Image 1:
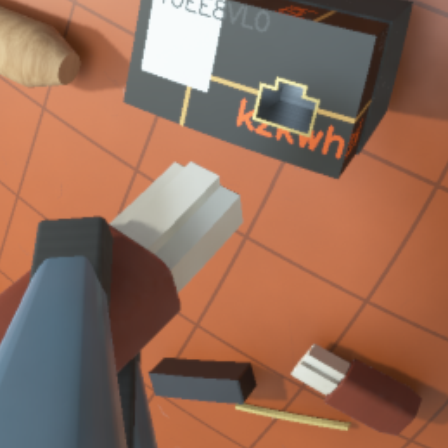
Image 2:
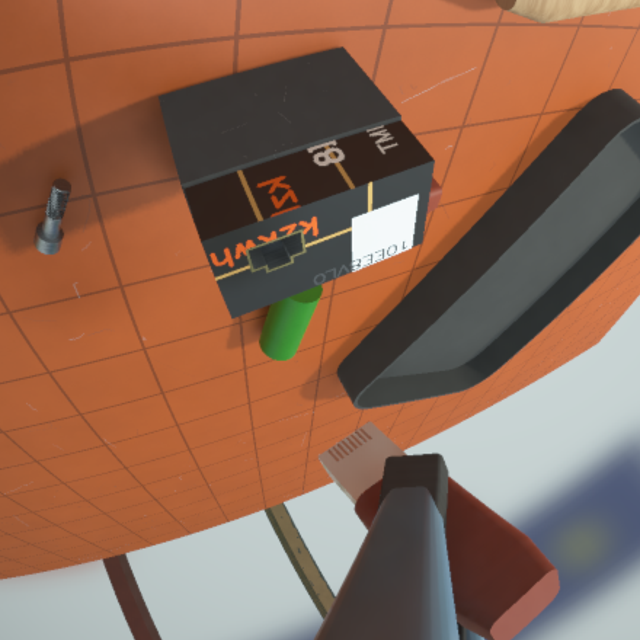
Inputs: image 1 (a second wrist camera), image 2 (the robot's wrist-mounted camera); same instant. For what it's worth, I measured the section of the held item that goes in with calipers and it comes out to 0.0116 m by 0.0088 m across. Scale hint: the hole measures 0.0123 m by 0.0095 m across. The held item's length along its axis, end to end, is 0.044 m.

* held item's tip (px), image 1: [209, 191]
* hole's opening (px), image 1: [285, 110]
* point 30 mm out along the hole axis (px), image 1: [224, 156]
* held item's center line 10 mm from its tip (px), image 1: [163, 238]
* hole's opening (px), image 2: [276, 251]
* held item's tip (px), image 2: [349, 448]
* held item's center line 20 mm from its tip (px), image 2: [416, 515]
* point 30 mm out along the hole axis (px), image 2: [333, 364]
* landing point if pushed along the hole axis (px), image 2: [257, 263]
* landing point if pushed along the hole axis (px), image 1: [308, 108]
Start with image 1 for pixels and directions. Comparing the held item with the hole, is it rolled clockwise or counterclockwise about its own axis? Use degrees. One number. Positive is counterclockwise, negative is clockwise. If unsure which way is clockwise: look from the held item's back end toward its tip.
+2
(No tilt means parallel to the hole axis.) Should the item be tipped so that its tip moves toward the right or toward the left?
Its tip should move toward the left.
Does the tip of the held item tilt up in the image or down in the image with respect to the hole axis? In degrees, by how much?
27 degrees up
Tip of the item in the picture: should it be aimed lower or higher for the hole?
lower
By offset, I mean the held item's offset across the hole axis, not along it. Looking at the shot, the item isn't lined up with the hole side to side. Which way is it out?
Right
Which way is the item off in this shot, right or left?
It's off to the right.
